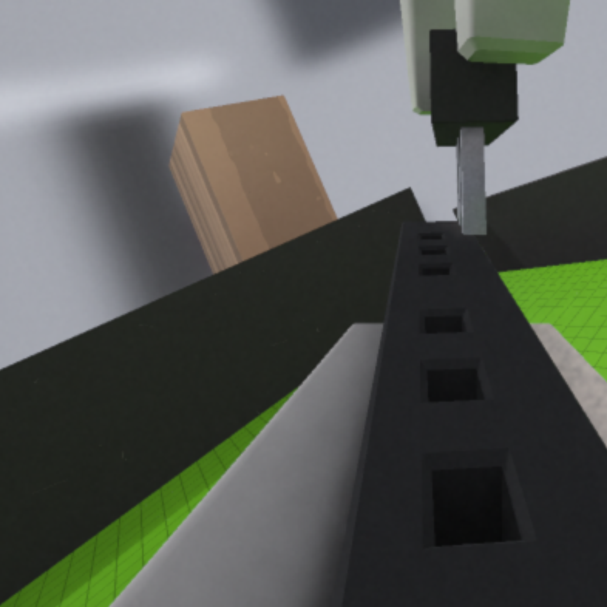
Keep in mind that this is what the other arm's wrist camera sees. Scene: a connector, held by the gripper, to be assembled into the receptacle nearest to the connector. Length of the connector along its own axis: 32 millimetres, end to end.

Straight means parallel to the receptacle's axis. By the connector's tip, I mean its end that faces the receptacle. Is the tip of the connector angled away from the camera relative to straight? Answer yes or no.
no
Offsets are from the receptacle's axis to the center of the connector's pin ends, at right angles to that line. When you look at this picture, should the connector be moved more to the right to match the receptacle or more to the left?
left
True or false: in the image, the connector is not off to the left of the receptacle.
True
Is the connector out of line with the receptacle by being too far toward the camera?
Yes
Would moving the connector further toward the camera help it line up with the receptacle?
No
